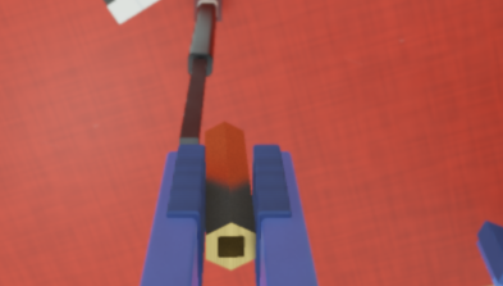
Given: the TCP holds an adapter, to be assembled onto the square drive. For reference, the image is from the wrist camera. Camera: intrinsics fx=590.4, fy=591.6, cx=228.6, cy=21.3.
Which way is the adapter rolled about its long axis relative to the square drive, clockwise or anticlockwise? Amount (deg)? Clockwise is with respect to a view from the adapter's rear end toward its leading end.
1° anticlockwise
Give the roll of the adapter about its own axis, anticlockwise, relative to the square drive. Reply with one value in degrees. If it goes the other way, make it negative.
1
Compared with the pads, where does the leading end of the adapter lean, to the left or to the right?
Left
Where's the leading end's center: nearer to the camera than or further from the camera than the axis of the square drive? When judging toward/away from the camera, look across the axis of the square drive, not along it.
Nearer
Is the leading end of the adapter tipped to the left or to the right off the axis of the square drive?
Left
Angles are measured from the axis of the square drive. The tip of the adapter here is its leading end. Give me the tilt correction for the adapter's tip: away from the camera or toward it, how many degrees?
Away from the camera, 5°
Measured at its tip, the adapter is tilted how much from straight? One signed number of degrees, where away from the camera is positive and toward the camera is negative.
-5°
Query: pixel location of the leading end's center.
(224, 140)
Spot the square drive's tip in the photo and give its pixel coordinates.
(188, 146)
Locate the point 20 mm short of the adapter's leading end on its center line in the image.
(226, 177)
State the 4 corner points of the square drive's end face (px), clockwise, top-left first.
(179, 137), (198, 138), (198, 155), (179, 155)
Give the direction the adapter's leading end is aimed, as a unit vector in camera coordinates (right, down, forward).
[-0.04, -0.35, 0.93]
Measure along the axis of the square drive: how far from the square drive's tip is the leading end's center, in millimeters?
0.8 mm
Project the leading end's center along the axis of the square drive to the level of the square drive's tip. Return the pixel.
(224, 139)
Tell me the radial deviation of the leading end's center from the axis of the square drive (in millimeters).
12.0
